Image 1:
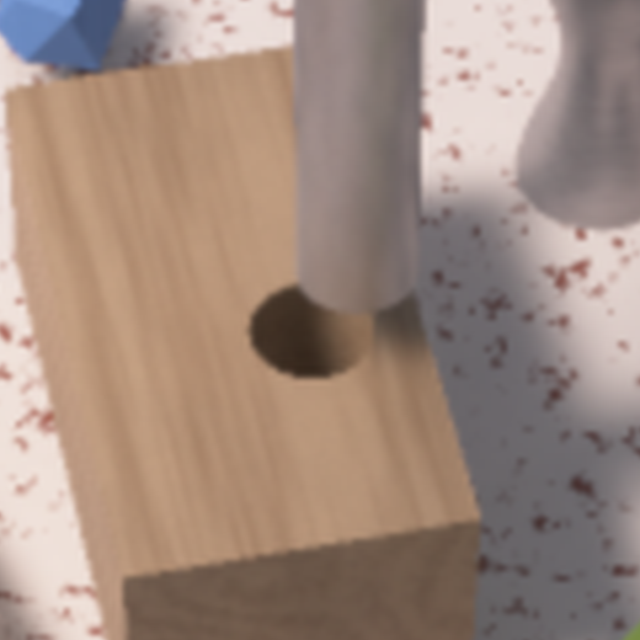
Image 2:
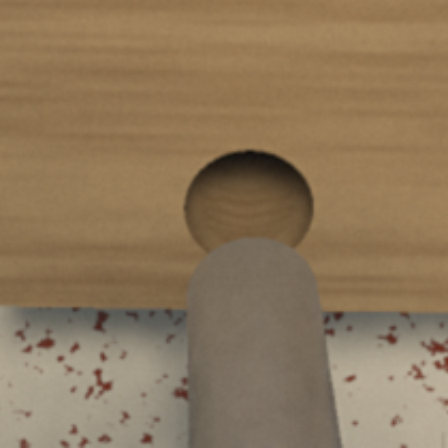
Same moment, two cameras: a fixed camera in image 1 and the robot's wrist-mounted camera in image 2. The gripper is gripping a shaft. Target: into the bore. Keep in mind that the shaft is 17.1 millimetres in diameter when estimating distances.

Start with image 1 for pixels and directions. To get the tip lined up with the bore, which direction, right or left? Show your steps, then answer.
Tip at (356, 277), bore at (311, 330)
Gap along the axis ≈ 9.2 mm
Pushed straight in, it lands at (355, 321)
Its miss has a component of 43.9 px right
Scale that way ≈ 7.13 px/mm
Offset = 43.9 / 7.13 = 6.2 mm
Final answer: Left
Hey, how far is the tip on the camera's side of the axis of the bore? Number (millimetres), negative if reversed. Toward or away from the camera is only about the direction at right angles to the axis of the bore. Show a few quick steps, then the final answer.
Image 1: tip at (356, 277), bore at (311, 330)
Image 2: tip at (251, 287), bore at (249, 208)
Let g be the gap along the axis, d the offset away from image 1's camera, and s the offset to the right in image 1
s ≈ 6.1 mm
In image 1 it looks 7.4 mm out along the axis: 0.65 g + 0.76 d - 0.01 s = 7.4
In image 2 it looks 0.1 mm across the axis (right is positive): 0.96 d - 0.28 s = 0.1
Solving: g = 9.3 mm, d = 1.9 mm
Final answer: -1.9
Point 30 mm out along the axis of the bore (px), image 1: (313, 185)
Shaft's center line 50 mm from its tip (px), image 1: (360, 12)
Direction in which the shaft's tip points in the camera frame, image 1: [0.00, 0.56, 0.83]
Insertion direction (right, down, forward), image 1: [-0.01, 0.53, 0.85]
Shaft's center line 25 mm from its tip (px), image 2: (261, 405)
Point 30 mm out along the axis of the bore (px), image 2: (251, 336)
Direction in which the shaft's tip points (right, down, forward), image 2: [-0.07, -0.27, 0.96]
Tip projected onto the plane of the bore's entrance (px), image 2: (250, 250)
